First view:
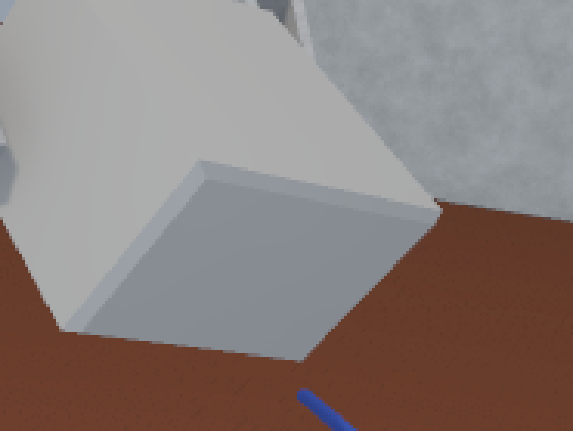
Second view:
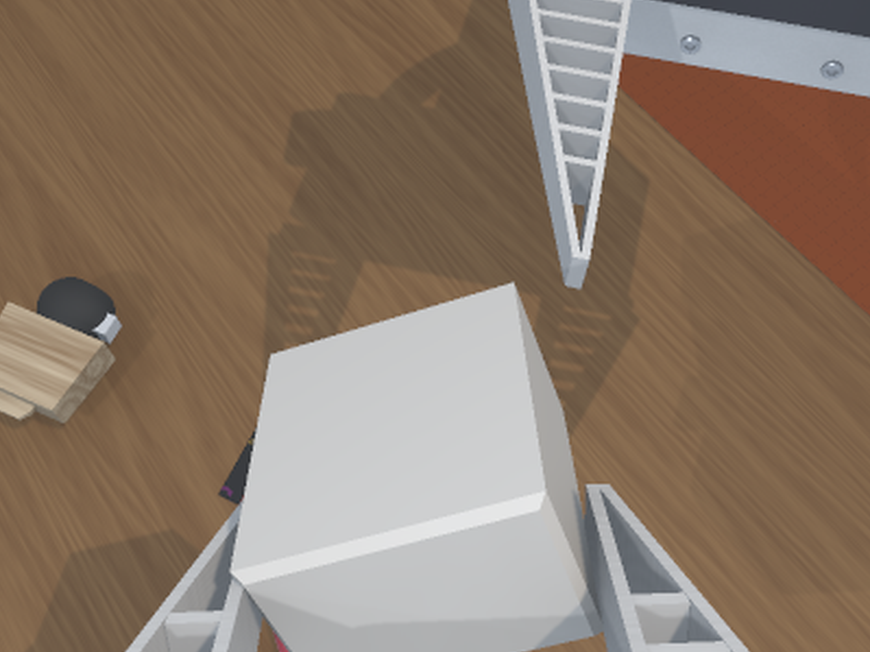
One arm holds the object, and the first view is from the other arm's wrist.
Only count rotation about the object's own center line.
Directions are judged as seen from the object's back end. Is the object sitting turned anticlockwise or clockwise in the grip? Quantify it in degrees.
17.5° anticlockwise
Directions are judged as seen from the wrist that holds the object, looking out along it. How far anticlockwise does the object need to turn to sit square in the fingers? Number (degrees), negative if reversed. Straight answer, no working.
-17.5
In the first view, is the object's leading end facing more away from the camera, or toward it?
Toward
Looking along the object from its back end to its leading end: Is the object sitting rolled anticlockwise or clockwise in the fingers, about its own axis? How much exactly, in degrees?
17.5° anticlockwise
